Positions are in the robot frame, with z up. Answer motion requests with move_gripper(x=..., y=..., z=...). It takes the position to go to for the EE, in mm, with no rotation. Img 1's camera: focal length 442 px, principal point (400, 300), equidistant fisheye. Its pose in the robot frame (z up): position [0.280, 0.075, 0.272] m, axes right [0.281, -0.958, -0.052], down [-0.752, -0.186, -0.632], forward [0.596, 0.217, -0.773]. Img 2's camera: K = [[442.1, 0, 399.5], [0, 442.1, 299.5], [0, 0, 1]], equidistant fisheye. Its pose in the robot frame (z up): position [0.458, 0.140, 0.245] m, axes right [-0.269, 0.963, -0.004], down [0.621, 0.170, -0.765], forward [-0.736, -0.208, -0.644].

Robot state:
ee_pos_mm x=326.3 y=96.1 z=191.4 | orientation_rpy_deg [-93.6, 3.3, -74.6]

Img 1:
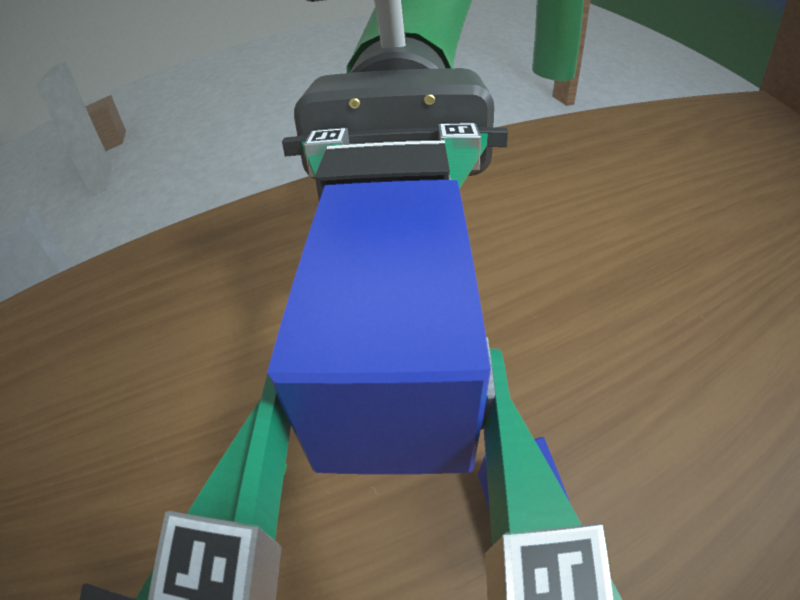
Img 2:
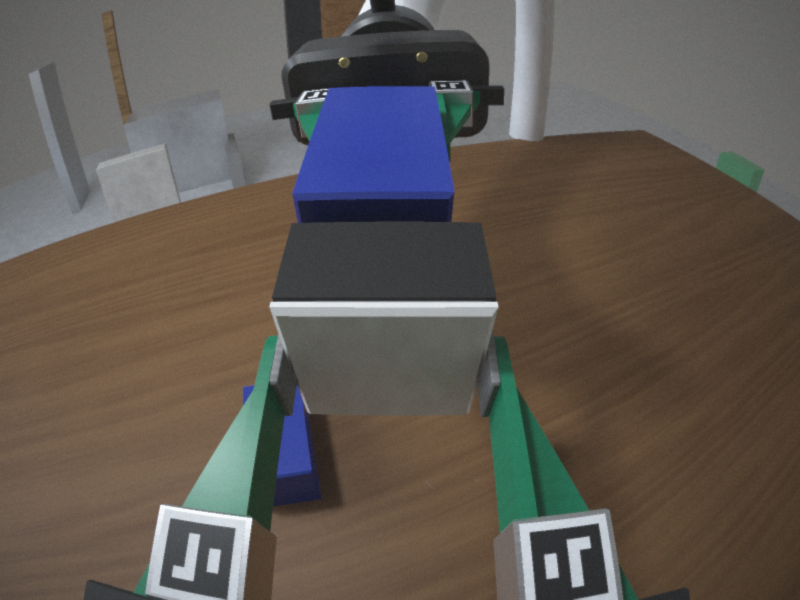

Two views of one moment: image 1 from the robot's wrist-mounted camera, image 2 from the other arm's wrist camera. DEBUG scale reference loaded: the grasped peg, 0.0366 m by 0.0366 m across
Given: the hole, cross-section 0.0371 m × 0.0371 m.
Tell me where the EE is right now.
x=326.3 y=96.1 z=191.4
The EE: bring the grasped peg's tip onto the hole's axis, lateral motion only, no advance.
move_gripper(x=325.0, y=99.0, z=188.4)
